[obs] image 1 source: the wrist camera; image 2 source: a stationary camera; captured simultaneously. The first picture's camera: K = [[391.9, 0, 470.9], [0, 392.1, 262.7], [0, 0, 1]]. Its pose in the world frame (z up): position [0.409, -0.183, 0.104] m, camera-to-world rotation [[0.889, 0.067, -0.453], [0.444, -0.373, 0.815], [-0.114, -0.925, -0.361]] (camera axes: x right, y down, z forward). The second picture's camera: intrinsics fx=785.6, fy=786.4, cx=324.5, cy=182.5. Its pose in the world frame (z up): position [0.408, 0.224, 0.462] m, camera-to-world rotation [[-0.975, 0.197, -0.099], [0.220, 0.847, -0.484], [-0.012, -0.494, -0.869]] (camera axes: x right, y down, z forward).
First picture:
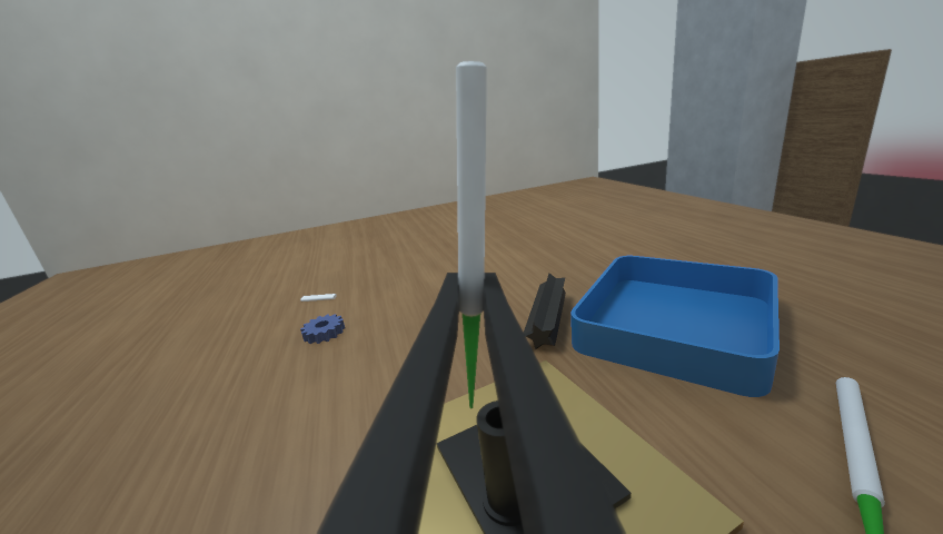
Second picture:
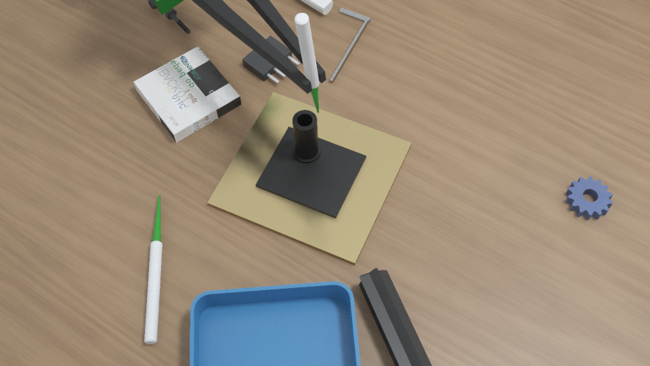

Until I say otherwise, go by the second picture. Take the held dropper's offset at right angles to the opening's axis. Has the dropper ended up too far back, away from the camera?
Yes
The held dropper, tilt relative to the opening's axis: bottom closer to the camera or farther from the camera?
Farther
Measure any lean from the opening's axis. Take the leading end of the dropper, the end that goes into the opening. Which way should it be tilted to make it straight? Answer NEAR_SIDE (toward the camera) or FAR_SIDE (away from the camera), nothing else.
NEAR_SIDE
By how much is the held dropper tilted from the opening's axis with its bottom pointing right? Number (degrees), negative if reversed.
4
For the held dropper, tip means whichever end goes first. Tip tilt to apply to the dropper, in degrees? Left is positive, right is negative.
+4°
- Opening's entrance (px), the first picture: [500, 417]
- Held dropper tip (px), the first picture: [471, 407]
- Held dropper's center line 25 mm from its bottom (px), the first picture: [471, 347]
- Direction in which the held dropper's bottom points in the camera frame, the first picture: [0.00, 0.94, 0.33]
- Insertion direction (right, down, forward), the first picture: [0.11, 0.93, 0.36]
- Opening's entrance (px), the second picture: [304, 120]
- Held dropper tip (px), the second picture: [318, 112]
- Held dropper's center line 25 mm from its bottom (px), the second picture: [315, 94]
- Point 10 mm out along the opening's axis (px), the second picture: [304, 112]
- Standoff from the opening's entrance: 3.2 mm
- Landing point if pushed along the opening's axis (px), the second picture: [318, 114]
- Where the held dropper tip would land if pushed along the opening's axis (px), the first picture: [472, 414]
